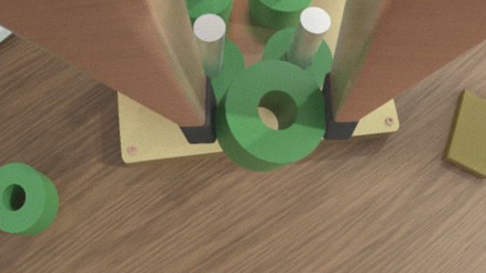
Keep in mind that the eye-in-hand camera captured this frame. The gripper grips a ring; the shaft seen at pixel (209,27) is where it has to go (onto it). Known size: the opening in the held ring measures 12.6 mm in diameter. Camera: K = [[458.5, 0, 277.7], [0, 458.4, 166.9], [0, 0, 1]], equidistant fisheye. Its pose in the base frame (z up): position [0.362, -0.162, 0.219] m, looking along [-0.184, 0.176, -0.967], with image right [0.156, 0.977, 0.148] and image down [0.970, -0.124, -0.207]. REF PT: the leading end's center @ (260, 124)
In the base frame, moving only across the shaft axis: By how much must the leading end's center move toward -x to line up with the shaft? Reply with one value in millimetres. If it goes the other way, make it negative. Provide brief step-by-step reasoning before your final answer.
Move to the right ≈ -22.9 mm, along [0.25, 0.97, 0.00]
Move away from the viewer ≈ 37.1 mm, along [-0.97, 0.25, 0.00]
x: -22.9 × 0.25 + 37.1 × -0.97 = -41.7 mm
Answer: +41.7

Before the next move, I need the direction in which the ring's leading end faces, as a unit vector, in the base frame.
[-0.08, -0.16, -0.98]

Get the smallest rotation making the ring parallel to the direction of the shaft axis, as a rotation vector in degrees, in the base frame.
[9, -5, 0]

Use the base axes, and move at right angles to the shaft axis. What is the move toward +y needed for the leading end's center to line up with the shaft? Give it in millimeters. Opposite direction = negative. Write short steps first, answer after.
Move to the right ≈ -22.9 mm, along [0.25, 0.97, 0.00]
Move away from the viewer ≈ 37.1 mm, along [-0.97, 0.25, 0.00]
y: -22.9 × 0.97 + 37.1 × 0.25 = -12.9 mm
Answer: -12.9

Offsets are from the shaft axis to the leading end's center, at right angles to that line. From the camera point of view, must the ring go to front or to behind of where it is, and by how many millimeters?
To behind, 37.1 mm

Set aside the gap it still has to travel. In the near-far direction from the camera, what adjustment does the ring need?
Move it farther from the camera.

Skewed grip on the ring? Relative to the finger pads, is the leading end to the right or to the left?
left

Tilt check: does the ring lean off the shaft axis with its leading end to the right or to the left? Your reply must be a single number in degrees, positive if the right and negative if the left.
-10
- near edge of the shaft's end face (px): (207, 41)
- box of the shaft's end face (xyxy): [193, 13, 225, 41]
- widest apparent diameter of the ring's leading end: 95 px
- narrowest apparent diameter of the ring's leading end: 88 px
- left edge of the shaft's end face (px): (193, 25)
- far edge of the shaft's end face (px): (211, 14)
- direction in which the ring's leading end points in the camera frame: [-0.31, 0.15, 0.94]
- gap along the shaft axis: 4.4 mm
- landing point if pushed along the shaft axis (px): (259, 128)
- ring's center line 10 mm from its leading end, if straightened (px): (264, 115)
